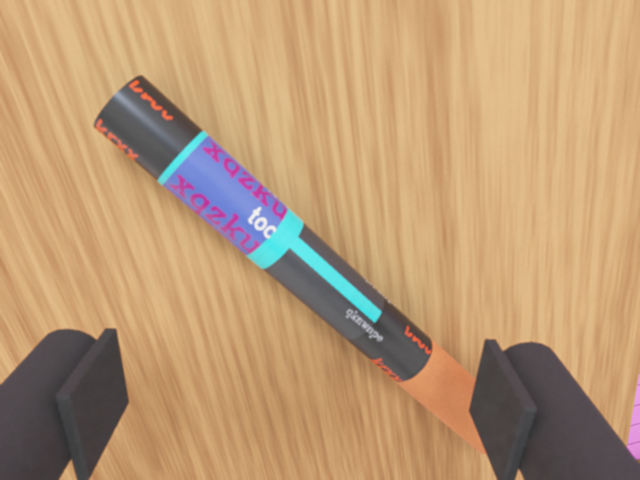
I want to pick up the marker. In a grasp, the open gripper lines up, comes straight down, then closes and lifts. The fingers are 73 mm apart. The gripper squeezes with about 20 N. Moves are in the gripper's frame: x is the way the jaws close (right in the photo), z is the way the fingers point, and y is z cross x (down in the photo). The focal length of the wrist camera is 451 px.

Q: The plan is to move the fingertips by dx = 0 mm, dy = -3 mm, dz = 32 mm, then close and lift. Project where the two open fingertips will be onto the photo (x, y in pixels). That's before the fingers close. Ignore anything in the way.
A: (168, 277) and (439, 286)

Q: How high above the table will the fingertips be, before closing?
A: 6 mm

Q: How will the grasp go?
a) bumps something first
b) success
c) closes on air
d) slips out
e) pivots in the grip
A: b

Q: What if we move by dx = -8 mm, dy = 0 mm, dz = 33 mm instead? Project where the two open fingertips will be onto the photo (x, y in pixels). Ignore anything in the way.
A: (143, 284) and (409, 292)
